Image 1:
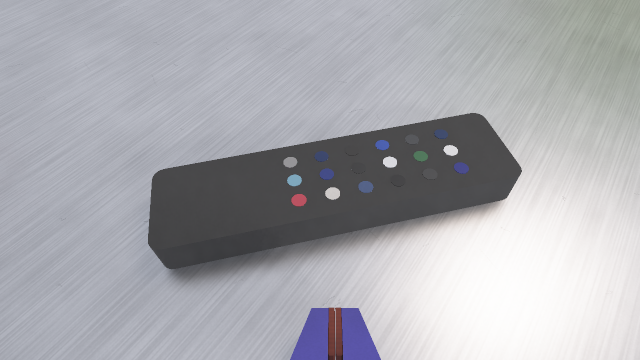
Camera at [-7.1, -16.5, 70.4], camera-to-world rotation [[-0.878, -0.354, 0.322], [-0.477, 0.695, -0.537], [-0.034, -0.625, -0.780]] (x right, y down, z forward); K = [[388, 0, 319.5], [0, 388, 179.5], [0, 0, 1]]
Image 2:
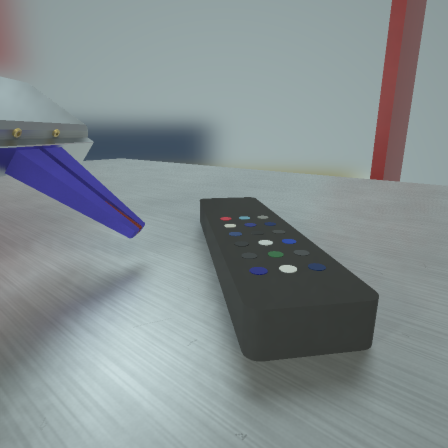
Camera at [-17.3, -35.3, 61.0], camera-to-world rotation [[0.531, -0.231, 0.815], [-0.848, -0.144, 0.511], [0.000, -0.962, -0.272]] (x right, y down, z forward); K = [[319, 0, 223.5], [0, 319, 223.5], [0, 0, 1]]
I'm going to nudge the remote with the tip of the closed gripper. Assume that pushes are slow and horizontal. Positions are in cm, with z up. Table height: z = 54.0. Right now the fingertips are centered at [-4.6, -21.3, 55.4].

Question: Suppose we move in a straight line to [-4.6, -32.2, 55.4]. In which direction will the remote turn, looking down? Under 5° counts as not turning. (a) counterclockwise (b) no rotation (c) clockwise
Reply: a

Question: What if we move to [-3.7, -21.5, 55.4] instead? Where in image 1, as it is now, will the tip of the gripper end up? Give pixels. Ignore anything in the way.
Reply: [315, 297]
